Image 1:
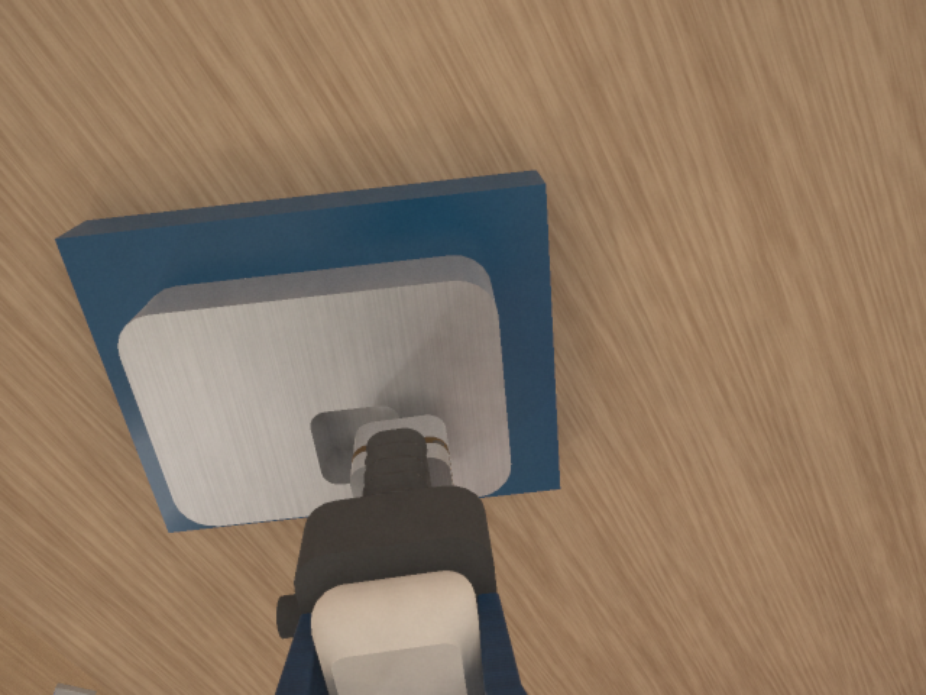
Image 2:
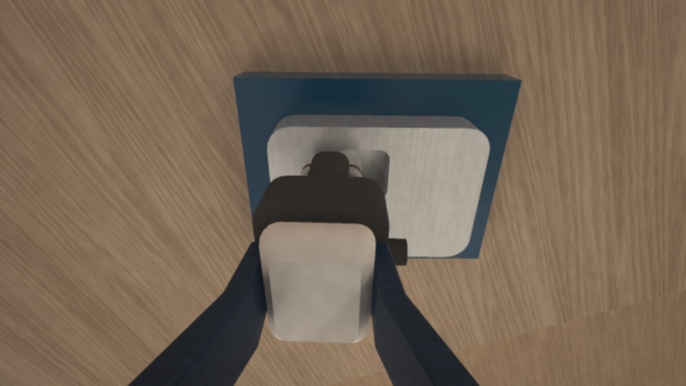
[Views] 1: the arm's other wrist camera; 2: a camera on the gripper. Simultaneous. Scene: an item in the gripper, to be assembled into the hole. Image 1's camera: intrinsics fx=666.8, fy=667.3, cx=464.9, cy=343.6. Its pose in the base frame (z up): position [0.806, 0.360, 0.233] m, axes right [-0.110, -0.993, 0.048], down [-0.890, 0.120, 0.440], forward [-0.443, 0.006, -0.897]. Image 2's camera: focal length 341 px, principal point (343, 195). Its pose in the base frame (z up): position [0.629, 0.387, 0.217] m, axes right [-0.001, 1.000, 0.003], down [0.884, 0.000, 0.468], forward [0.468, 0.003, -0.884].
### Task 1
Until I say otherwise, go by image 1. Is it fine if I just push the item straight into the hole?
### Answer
Not yet. Shift the item 13.1 mm left and 2.8 mm away from the camera. Then guide it straight in.
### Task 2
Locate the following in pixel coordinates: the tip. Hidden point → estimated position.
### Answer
(404, 454)
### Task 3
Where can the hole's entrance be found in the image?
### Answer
(359, 446)
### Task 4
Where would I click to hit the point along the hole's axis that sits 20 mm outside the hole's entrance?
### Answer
(352, 489)
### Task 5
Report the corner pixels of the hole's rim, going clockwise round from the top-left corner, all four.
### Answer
(306, 413), (397, 403), (409, 476), (324, 486)
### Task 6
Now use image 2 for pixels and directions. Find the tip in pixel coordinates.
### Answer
(333, 179)
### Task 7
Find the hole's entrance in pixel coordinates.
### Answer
(361, 175)
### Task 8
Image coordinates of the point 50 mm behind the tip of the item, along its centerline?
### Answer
(324, 243)
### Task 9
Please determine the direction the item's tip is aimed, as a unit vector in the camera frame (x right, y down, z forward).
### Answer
[0.03, -0.47, 0.88]
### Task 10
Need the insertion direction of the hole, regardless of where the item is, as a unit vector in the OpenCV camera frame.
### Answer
[0.00, -0.47, 0.88]
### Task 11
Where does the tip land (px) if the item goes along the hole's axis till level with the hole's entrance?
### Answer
(333, 174)
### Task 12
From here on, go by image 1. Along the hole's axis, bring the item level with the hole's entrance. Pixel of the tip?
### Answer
(405, 442)
